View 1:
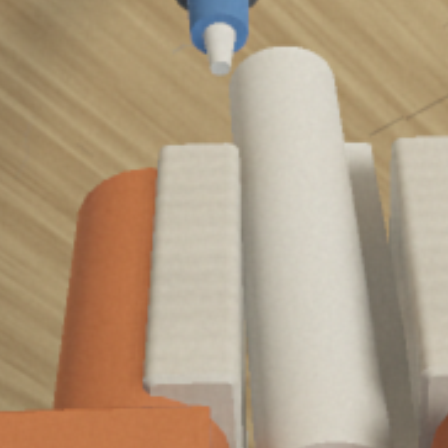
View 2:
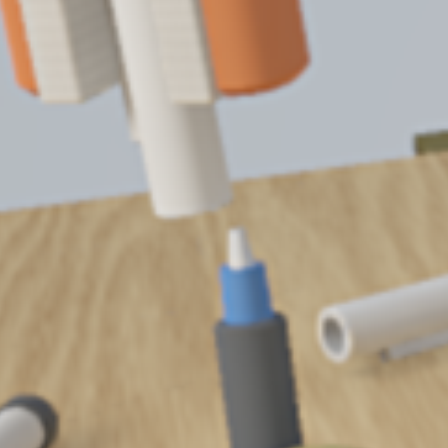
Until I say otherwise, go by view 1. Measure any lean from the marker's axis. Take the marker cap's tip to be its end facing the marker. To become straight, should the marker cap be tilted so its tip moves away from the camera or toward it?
It should be tilted so its tip moves toward the camera.
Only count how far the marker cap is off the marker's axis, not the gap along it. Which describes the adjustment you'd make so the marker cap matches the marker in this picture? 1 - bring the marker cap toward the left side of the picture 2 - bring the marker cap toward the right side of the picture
1
